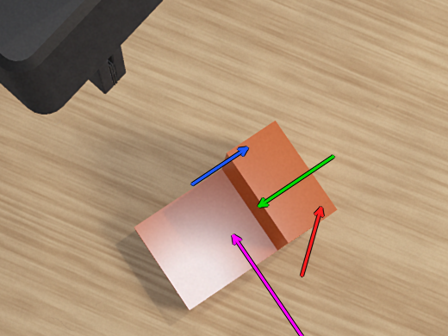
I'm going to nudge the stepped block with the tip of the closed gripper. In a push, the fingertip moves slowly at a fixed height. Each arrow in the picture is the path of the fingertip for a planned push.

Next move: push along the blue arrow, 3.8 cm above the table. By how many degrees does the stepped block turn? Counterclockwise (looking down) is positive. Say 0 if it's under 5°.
-27
